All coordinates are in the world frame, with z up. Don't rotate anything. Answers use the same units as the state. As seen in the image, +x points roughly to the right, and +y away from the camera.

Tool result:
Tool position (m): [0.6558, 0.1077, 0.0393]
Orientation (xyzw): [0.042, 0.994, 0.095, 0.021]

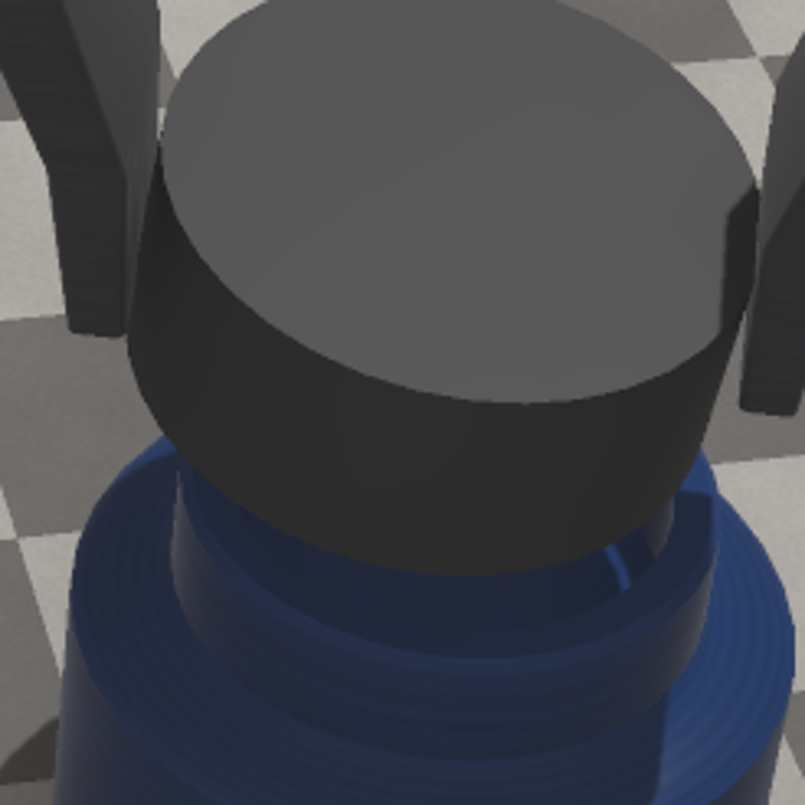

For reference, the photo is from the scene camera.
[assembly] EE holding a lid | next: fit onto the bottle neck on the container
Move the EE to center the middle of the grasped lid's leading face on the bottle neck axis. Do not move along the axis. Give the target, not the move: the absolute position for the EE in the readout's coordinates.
[0.6607, 0.1057, 0.0393]
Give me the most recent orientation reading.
[0.042, 0.994, 0.095, 0.021]
